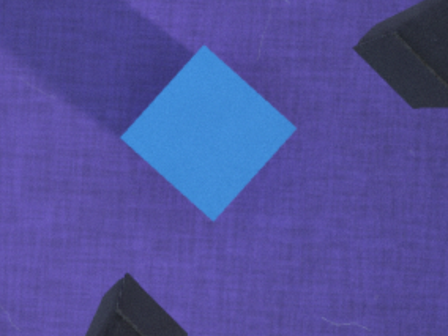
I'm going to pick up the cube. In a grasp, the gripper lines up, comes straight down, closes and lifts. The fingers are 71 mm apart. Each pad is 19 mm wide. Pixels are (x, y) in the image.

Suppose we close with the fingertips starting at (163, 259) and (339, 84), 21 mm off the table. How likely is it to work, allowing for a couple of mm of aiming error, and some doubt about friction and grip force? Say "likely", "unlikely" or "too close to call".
likely
